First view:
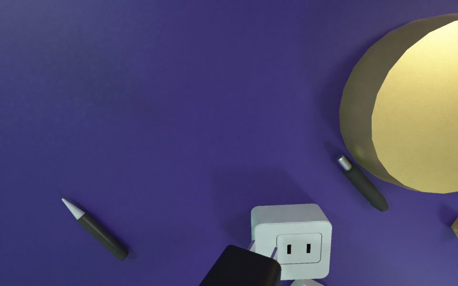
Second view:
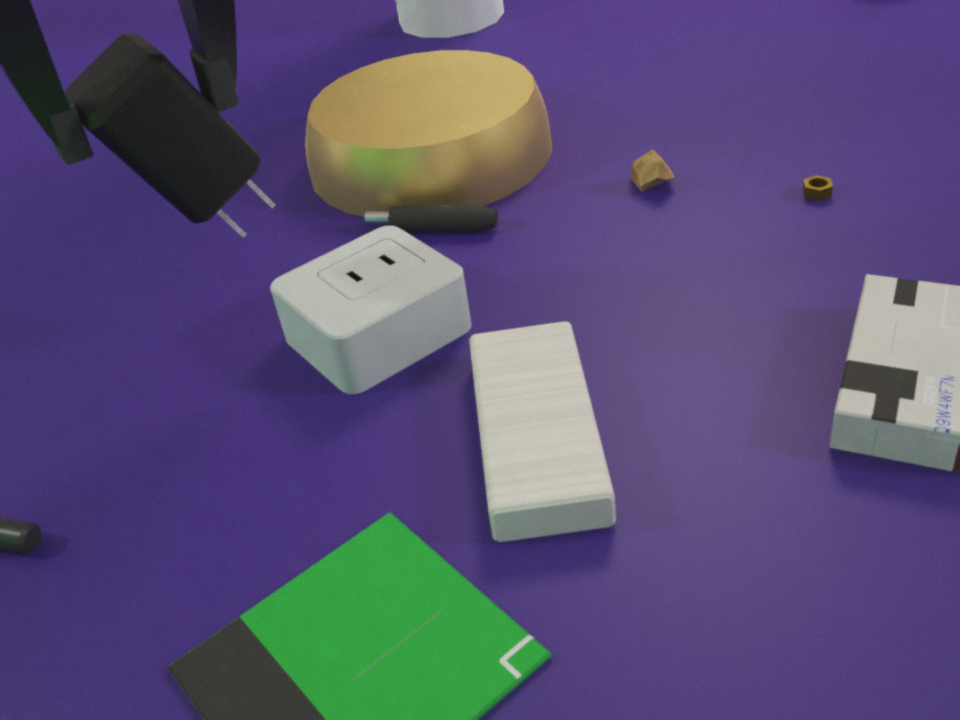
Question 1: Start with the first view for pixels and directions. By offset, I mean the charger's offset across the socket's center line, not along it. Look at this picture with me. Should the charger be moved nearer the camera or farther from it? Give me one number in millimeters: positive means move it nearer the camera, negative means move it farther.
-25.8 mm

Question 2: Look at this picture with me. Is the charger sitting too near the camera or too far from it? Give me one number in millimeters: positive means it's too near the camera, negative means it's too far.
+25.8 mm

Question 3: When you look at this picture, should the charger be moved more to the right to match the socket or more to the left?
right

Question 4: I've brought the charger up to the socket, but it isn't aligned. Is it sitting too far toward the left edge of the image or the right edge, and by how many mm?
The left edge, 19.1 mm

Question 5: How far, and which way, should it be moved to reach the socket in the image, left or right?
19.1 mm right

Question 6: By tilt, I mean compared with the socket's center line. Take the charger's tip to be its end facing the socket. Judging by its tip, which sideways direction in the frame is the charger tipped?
Right

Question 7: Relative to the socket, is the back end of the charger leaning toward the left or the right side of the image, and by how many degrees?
Toward the left side, 25 degrees

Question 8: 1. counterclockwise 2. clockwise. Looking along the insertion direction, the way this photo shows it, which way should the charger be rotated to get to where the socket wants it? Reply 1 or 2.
1
